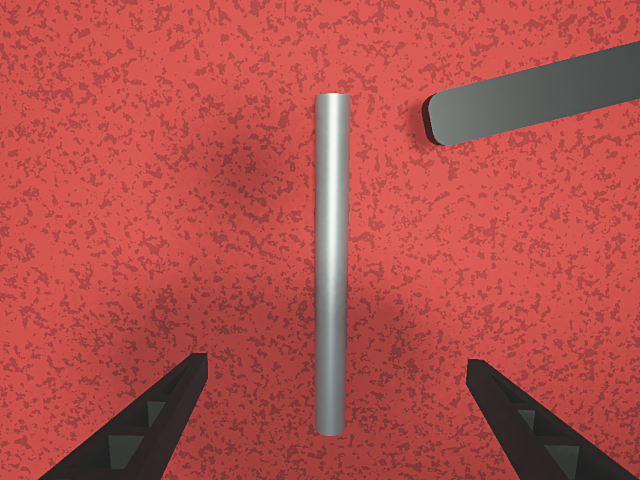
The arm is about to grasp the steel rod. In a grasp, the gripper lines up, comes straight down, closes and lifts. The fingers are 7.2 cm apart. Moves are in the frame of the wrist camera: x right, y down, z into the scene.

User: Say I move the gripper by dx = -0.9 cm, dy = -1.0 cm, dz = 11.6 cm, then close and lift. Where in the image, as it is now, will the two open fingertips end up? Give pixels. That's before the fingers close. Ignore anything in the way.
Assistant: [243, 287] and [381, 290]

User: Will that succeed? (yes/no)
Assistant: yes

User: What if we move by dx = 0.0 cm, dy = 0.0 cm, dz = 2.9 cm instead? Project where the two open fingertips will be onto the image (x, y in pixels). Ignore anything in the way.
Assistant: [227, 342] and [440, 347]

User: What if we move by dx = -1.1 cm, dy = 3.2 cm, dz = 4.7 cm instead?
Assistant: [209, 416] and [400, 420]
